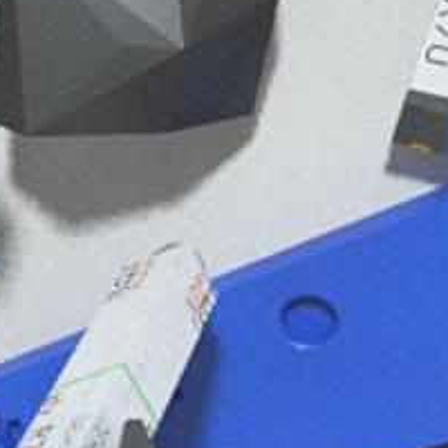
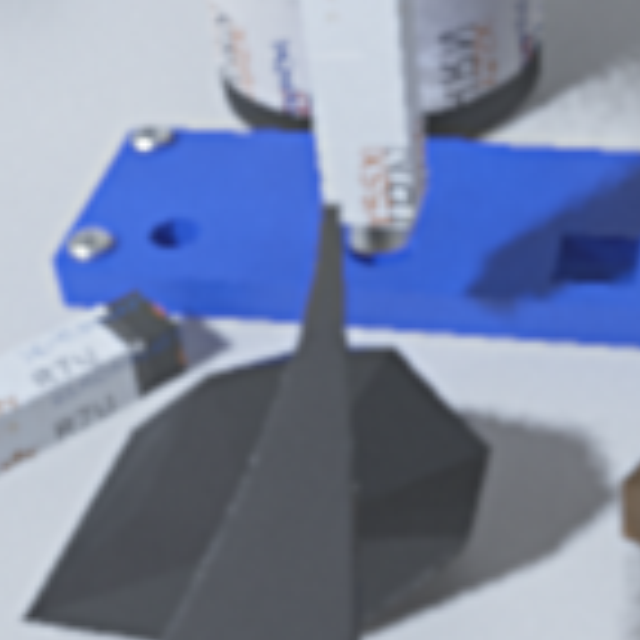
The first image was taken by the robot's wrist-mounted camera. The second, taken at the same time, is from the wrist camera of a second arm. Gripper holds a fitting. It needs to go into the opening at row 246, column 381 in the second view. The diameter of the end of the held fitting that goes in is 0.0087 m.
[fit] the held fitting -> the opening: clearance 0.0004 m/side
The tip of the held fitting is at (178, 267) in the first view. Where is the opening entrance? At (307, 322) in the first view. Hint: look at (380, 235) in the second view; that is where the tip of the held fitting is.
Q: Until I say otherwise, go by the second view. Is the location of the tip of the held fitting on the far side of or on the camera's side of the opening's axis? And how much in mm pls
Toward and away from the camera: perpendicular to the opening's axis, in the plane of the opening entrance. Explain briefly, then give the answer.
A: The second view: tip at (380, 235), opening at (381, 246)
The first view: tip at (178, 267), opening at (307, 322)
Let g be the gap along the axis, d the offset away from the second view's camera, and s the offset to the right in the second view
s ≈ 0.1 mm
In the second view it looks 1.5 mm out along the axis: 0.81 g + 0.58 d = 1.5
In the first view it looks -21.8 mm across the axis (right is positive): 0.82 d - 0.57 s = -21.8
Solving: g = 20.8 mm, d = -26.5 mm
Final answer: camera's side, 26.5 mm
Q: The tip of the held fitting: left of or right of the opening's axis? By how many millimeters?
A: right, 0.1 mm
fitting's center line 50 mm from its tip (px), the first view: (87, 438)
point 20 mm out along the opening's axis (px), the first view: (287, 381)
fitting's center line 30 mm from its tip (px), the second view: (362, 35)
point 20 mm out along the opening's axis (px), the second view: (370, 135)
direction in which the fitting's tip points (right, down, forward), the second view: [0.07, 0.76, 0.65]
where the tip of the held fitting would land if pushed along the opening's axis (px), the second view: (392, 353)
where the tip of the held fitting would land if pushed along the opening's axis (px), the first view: (206, 212)
